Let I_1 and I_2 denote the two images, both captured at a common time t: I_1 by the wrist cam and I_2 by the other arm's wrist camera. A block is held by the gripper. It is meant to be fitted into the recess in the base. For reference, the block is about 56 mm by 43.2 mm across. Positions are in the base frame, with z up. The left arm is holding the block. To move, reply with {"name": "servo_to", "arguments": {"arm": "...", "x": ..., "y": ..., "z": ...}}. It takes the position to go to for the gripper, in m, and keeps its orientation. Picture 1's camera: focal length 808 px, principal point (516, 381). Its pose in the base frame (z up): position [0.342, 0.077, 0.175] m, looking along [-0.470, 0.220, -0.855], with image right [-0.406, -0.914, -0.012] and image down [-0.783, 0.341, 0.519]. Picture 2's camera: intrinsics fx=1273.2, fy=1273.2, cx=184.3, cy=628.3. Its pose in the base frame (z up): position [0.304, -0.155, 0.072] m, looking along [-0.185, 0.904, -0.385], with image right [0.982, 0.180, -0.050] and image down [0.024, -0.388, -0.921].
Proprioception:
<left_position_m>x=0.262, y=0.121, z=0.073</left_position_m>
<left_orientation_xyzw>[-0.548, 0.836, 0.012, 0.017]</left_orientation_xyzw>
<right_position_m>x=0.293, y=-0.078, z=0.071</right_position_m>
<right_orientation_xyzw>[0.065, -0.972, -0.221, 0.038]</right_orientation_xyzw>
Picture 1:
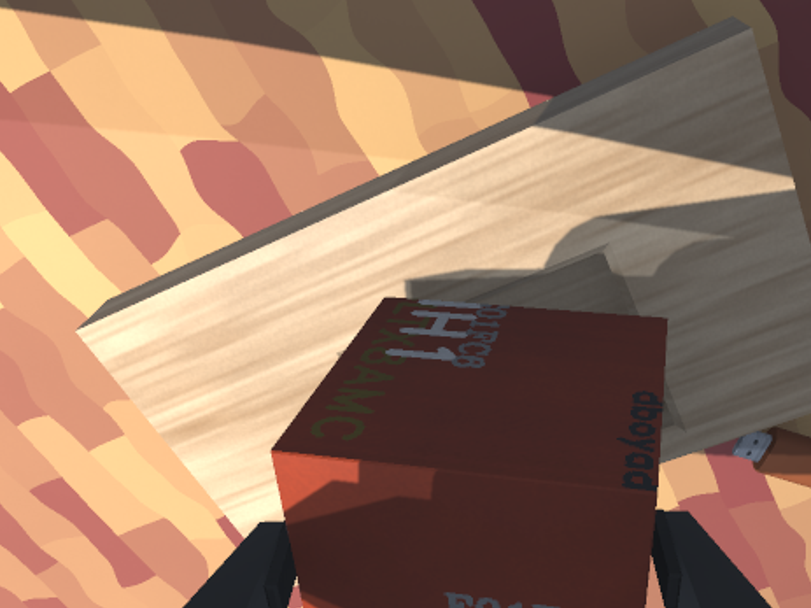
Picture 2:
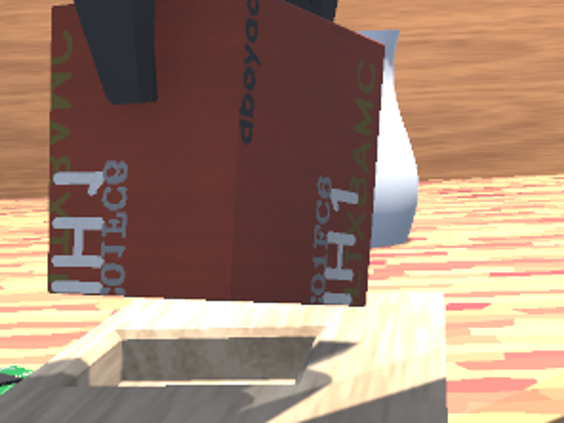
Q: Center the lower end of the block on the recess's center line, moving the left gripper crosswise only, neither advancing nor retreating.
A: {"name": "servo_to", "arguments": {"arm": "left", "x": 0.257, "y": 0.125, "z": 0.073}}
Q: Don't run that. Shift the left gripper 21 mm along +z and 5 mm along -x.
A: {"name": "servo_to", "arguments": {"arm": "left", "x": 0.257, "y": 0.121, "z": 0.094}}
